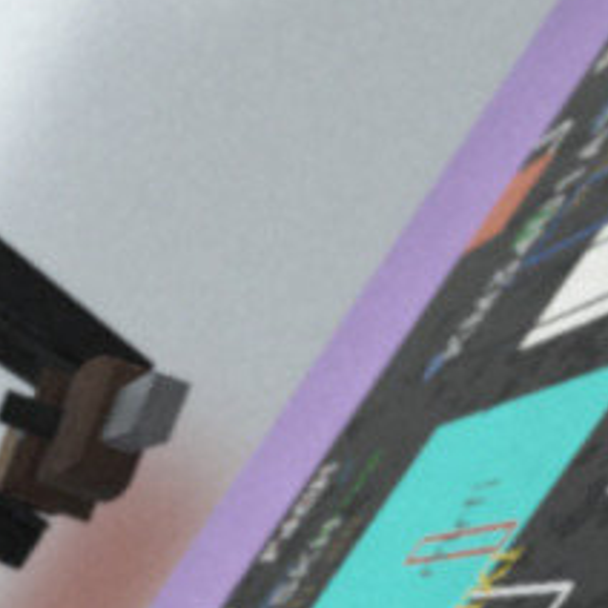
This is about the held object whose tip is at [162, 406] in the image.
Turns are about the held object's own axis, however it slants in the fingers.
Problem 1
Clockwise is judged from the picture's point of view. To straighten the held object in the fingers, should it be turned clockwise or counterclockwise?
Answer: clockwise
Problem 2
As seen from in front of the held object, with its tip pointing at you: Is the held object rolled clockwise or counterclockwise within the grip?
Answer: counterclockwise
